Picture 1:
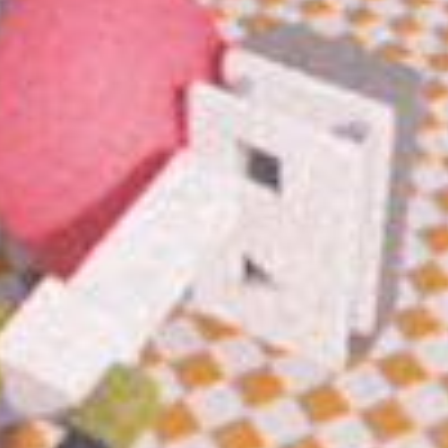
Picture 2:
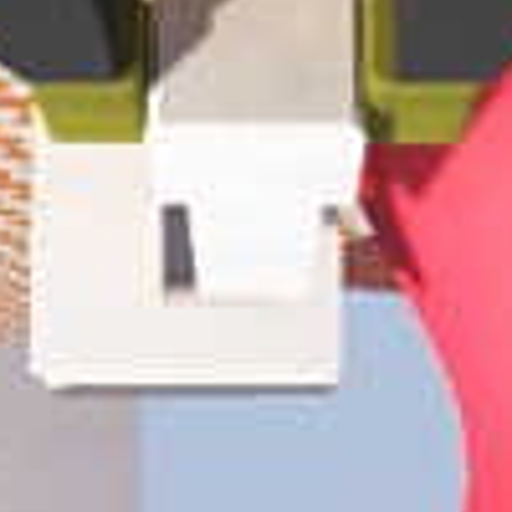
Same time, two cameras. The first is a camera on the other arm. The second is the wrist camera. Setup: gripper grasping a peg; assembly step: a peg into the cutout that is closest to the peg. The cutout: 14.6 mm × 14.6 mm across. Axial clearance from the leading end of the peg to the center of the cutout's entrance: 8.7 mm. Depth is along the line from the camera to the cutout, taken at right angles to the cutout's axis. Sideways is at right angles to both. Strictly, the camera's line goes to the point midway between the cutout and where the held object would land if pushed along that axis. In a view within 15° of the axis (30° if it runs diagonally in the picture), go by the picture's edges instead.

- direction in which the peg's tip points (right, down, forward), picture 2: [0.00, 0.27, 0.96]
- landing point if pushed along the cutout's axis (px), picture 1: [234, 160]
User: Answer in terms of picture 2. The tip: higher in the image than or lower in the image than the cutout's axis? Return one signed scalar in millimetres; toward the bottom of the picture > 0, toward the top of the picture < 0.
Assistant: 0.6
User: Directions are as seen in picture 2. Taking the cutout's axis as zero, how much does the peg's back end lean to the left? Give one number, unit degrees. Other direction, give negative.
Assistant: 0
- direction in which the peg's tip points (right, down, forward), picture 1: [0.49, -0.60, 0.63]
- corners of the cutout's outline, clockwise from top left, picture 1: [225, 133], [283, 157], [281, 206], [225, 182]
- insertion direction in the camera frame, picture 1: [0.48, -0.50, 0.72]
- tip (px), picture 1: [212, 182]
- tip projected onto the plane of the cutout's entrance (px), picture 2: [254, 257]
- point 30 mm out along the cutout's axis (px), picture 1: [178, 253]
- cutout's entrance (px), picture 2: [215, 252]
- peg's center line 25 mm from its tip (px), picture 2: [254, 175]
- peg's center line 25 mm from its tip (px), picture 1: [147, 263]
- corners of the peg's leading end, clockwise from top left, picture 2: [200, 193], [308, 193], [309, 297], [199, 297]
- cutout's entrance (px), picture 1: [253, 170]
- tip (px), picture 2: [254, 245]
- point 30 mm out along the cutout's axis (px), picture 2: [209, 205]
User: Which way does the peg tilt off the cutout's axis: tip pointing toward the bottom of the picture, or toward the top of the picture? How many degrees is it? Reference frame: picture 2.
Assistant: 7 deg down
